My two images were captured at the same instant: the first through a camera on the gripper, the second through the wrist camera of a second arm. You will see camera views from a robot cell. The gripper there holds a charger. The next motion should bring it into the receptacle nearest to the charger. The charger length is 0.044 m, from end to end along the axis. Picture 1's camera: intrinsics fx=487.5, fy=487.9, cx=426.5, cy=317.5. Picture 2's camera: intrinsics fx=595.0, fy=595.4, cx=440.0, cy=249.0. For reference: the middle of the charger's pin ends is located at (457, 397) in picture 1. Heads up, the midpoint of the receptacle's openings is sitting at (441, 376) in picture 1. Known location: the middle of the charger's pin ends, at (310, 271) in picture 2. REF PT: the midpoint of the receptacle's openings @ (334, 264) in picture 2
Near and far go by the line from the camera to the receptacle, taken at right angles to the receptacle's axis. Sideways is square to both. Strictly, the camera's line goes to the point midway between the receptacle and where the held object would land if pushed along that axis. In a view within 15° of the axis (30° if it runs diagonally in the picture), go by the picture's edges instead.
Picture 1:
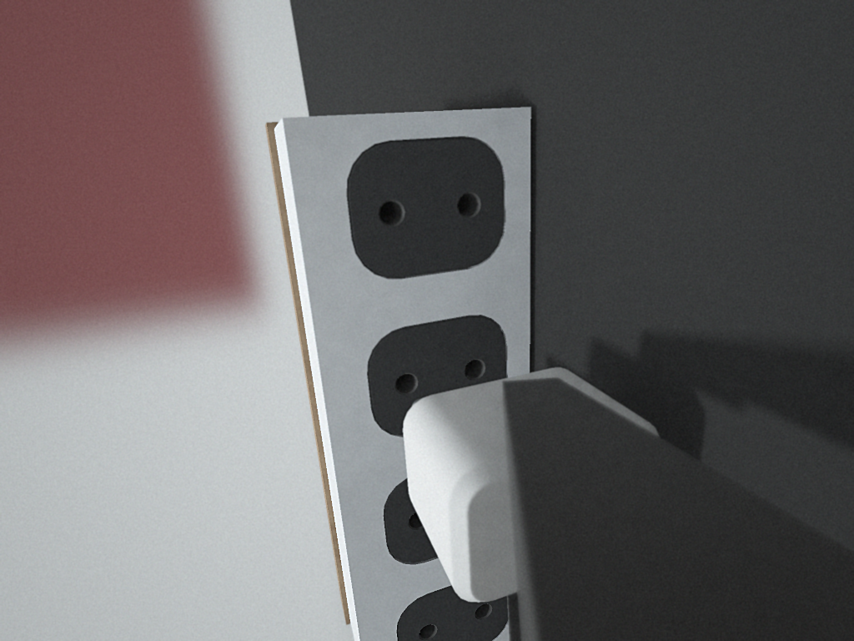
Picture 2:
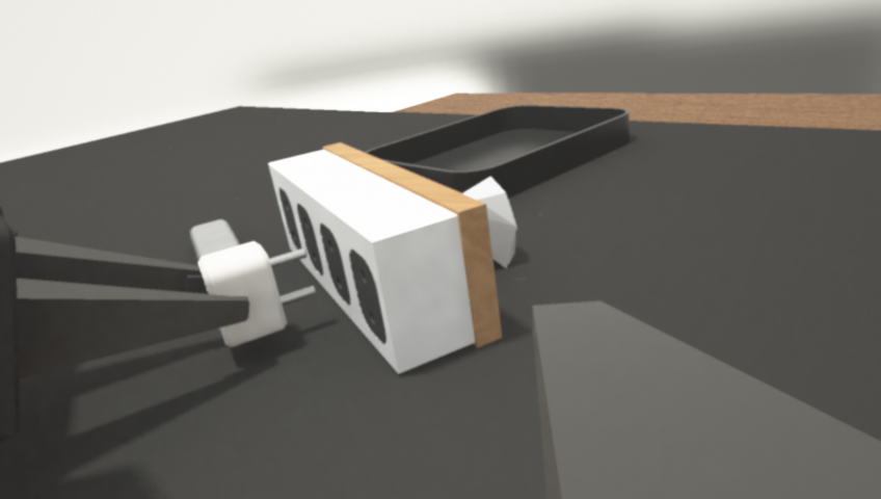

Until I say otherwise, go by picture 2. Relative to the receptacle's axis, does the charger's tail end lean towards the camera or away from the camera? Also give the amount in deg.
0 deg

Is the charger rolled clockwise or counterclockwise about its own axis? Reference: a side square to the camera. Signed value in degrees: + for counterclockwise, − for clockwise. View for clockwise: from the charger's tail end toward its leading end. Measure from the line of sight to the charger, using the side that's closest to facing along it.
-22
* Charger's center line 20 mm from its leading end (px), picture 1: (496, 439)
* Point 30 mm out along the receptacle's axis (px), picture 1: (493, 434)
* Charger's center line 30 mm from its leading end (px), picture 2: (245, 292)
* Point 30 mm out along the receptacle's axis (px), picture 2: (271, 284)
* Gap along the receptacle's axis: 12 mm
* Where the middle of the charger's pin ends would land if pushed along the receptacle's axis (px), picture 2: (334, 263)
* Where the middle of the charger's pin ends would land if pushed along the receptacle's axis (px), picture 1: (440, 377)
